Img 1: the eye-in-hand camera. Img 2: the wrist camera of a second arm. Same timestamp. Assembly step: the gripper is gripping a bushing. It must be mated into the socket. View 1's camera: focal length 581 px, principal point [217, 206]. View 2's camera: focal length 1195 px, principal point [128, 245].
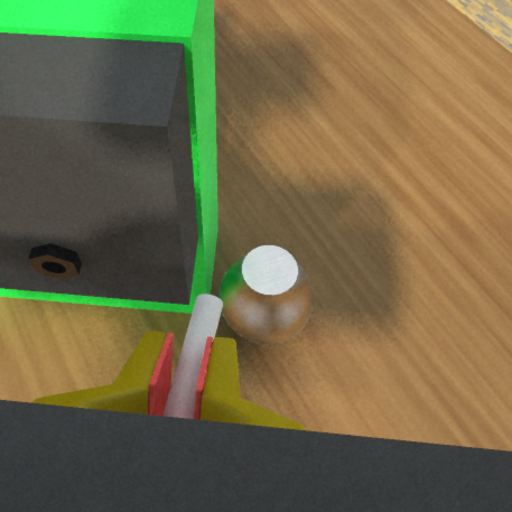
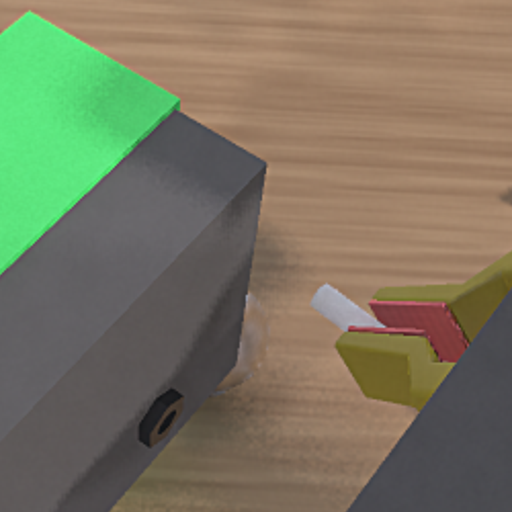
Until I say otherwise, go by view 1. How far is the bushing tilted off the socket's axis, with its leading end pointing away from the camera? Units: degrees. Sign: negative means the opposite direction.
1.4
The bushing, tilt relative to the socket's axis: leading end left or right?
Right
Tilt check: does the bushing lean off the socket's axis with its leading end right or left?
Right
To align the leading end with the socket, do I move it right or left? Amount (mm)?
Left, 39.1 mm
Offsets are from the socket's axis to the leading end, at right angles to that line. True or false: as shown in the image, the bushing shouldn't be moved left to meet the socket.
False
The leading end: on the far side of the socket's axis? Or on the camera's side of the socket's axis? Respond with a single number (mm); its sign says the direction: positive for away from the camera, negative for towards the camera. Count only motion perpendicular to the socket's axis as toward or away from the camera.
-20.1
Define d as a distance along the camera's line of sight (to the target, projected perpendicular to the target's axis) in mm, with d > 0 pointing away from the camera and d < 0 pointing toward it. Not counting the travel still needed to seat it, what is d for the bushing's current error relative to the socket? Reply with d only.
-20.1
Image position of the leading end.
[209, 301]
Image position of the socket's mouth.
[53, 267]
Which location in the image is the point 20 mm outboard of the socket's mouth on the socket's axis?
[32, 340]
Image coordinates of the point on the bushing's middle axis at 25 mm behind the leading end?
[181, 406]
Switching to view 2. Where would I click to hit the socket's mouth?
[167, 422]
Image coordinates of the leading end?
[319, 295]
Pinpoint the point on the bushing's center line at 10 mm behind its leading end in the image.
[354, 321]
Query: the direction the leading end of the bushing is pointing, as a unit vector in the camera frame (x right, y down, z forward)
[-0.69, -0.55, 0.47]
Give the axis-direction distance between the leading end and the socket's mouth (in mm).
10.5 mm
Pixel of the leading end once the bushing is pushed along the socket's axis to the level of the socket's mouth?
[281, 271]
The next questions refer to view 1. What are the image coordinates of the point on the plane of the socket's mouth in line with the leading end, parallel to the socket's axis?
[214, 261]
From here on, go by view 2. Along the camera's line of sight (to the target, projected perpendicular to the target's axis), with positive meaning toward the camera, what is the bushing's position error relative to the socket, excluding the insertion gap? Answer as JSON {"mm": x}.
{"mm": -10.7}
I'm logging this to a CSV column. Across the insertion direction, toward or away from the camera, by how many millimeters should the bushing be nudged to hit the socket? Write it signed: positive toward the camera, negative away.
10.7
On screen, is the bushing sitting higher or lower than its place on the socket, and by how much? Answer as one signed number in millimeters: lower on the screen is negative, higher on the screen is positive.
+42.6 mm
